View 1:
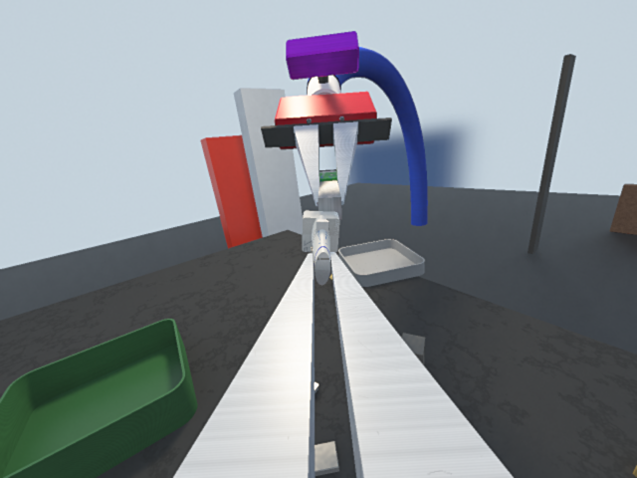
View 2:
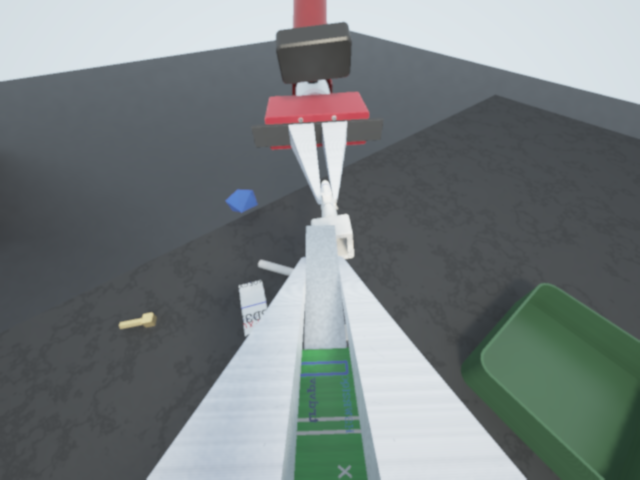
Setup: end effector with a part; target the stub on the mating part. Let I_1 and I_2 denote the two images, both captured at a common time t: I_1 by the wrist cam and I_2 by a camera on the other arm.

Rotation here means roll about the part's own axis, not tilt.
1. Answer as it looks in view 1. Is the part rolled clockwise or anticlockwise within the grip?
Clockwise
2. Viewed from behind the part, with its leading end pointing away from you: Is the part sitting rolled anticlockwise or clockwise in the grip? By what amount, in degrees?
6 degrees clockwise
